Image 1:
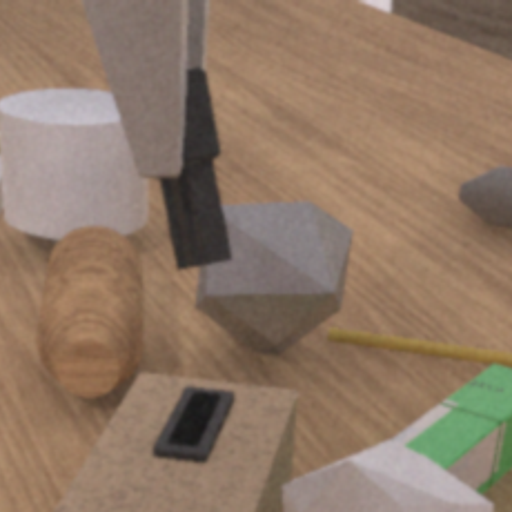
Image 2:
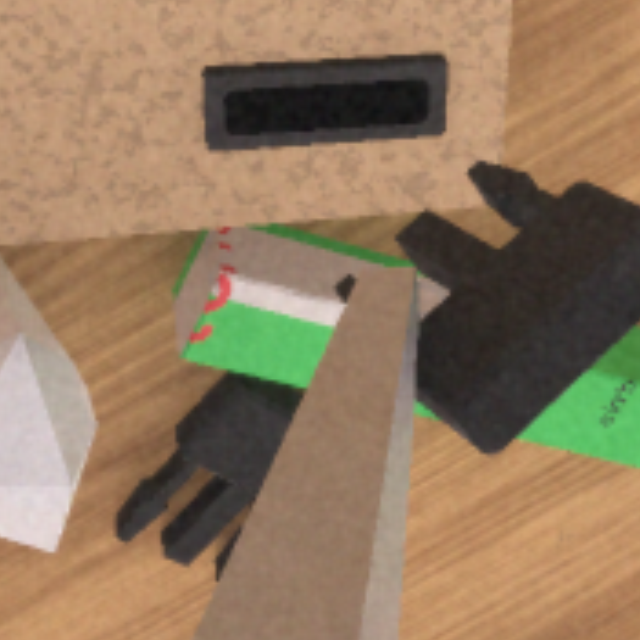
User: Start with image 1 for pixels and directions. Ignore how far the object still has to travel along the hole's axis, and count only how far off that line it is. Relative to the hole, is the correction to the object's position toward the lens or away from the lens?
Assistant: Toward the lens
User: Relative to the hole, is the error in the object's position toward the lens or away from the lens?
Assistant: Away from the lens
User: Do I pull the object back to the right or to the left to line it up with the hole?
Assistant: left
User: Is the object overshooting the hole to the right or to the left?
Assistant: right
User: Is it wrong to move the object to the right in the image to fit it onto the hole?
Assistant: Yes
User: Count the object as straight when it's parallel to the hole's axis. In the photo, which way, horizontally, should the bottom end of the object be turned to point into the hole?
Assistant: Left
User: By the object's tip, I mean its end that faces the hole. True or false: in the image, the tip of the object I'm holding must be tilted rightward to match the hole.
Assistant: False
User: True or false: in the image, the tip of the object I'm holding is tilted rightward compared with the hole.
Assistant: True
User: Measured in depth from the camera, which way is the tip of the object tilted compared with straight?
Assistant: Toward the camera
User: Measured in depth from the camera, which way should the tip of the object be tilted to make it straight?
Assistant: Away from the camera
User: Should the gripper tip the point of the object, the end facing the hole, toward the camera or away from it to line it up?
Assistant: Away from it
